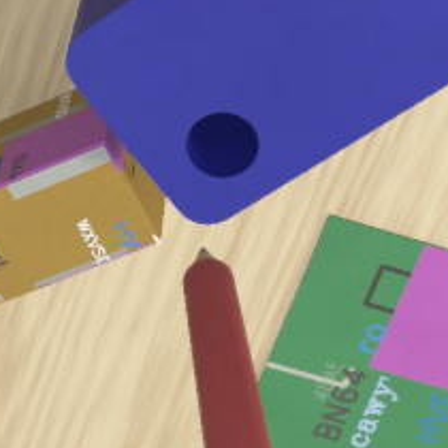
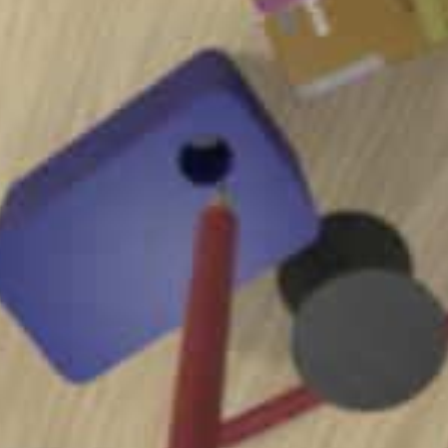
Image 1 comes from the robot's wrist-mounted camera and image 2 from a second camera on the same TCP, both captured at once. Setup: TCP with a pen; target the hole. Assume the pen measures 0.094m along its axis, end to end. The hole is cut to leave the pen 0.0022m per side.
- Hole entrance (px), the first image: (222, 145)
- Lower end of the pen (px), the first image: (202, 249)
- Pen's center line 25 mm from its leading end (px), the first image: (214, 314)
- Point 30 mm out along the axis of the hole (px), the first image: (218, 241)
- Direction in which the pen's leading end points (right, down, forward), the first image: [0.00, -0.35, 0.94]
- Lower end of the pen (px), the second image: (222, 186)
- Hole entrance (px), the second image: (205, 159)
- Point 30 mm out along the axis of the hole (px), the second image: (209, 206)
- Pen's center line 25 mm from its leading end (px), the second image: (214, 258)
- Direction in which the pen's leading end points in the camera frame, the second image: [0.16, -0.54, 0.83]
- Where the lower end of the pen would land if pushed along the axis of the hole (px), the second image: (217, 146)
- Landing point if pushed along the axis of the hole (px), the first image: (207, 162)

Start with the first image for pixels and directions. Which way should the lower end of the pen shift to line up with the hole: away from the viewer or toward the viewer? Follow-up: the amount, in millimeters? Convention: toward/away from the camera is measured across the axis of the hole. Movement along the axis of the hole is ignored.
Toward, 3.0 mm

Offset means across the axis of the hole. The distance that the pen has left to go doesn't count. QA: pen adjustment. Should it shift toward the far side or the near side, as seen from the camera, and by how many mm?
Near side, 3.0 mm

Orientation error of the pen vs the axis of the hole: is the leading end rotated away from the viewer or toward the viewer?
Away

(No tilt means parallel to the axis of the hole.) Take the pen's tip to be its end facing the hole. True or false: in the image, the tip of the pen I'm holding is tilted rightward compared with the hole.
False

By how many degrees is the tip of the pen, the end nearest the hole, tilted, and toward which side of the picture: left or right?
5° to the left

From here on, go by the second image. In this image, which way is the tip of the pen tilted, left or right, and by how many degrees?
Right, 6 degrees

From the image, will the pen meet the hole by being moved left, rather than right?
Yes

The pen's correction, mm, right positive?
-2.7 mm
